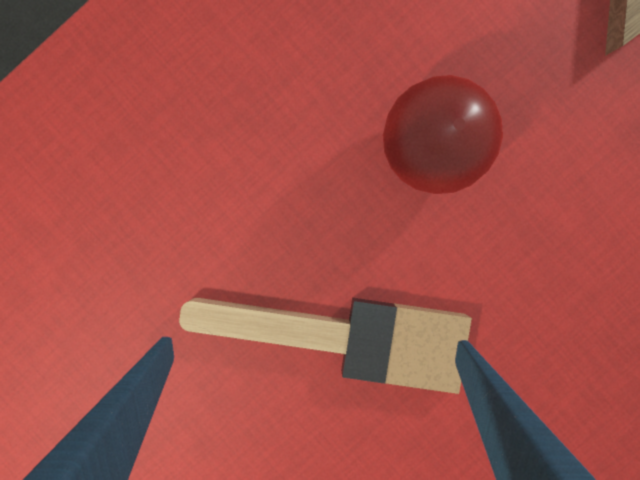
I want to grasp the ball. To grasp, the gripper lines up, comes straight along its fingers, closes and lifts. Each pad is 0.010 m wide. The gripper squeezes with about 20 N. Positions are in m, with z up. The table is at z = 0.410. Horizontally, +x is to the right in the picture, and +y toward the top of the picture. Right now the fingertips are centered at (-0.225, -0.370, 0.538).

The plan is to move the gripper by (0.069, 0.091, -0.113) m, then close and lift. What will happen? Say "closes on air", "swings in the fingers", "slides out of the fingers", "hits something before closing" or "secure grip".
secure grip

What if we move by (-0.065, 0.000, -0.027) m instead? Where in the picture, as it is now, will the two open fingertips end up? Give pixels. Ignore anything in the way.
(27, 327) and (267, 330)

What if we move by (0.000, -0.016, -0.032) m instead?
(199, 364) and (430, 367)

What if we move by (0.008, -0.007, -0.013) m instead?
(207, 357) and (466, 360)

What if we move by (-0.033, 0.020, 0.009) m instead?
(55, 291) and (360, 295)
